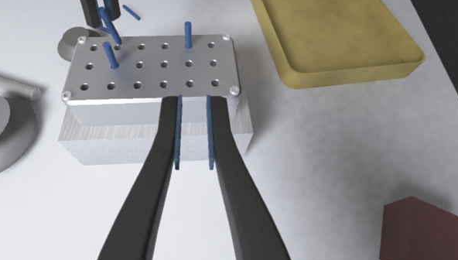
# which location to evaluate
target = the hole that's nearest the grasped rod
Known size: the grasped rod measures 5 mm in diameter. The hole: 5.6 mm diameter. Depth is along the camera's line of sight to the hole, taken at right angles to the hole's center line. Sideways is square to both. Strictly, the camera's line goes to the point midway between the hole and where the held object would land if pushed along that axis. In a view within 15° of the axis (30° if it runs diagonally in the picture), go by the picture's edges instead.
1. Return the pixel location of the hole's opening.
(117, 47)
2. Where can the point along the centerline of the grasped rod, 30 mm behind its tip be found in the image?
(104, 16)
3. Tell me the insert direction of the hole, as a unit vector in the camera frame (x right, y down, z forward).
[-0.02, 0.57, 0.82]
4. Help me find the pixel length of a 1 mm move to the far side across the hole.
0.9
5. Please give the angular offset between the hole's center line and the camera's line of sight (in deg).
45°
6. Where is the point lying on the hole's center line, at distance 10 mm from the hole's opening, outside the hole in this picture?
(114, 38)
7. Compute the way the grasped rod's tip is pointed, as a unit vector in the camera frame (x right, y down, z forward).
[0.07, 0.48, 0.87]
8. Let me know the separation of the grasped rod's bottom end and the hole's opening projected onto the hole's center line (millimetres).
2.2 mm
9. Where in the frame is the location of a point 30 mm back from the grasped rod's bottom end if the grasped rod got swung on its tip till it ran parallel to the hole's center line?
(109, 12)
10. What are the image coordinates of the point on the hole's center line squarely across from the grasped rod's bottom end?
(117, 45)
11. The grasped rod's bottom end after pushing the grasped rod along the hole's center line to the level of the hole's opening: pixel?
(120, 45)
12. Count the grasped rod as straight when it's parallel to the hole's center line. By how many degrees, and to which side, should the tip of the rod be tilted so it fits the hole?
7° to the left
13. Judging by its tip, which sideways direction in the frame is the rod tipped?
Right
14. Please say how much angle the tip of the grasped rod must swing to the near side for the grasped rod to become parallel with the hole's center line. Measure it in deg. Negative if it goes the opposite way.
+4
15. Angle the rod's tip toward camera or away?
toward
